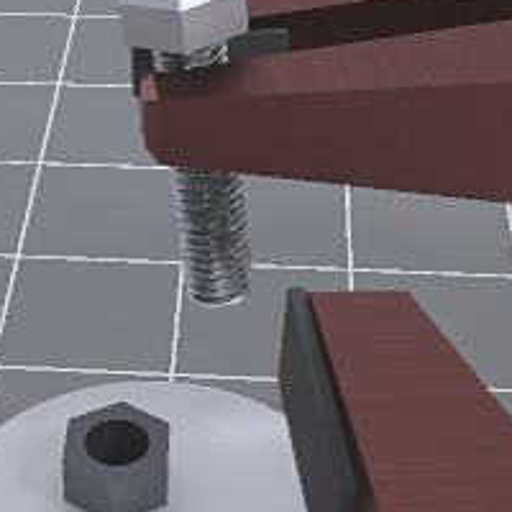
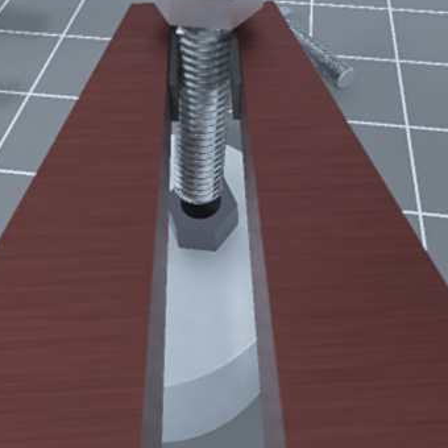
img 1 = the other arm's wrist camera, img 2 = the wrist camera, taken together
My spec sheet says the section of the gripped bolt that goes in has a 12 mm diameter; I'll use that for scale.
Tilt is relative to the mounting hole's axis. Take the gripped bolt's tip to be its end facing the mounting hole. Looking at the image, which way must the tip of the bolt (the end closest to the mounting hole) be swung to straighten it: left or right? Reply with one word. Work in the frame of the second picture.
right
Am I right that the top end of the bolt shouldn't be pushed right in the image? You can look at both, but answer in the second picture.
Yes
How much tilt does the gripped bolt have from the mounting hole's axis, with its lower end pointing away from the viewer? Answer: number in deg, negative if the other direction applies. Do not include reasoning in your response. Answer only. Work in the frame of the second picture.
-6
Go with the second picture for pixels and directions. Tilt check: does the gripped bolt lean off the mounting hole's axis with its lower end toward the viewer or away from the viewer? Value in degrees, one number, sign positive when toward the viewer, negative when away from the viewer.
+6
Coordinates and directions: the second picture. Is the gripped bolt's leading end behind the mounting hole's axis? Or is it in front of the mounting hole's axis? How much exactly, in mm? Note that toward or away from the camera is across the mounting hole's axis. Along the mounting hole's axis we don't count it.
in front, 19.0 mm
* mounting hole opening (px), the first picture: [116, 442]
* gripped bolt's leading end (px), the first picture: [219, 289]
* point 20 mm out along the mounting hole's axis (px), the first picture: [114, 364]
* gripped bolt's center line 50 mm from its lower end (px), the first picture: [186, 23]
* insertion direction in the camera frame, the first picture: [0.02, 0.73, 0.68]
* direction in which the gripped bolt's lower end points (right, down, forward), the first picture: [0.14, 0.77, 0.62]
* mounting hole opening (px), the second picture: [200, 201]
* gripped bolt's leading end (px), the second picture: [198, 185]
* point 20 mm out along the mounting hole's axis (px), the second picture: [197, 160]
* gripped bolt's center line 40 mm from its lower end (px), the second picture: [204, 46]
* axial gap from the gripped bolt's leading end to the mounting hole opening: 34.7 mm
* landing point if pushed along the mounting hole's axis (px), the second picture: [205, 259]
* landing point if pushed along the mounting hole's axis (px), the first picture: [214, 430]
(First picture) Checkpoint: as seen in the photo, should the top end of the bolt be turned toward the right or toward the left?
right
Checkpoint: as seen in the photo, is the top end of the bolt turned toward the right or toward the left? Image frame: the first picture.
left
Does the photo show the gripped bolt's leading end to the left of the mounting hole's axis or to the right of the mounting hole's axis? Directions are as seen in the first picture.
right
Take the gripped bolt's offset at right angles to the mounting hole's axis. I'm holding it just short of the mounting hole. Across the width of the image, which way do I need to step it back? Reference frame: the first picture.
To the left.
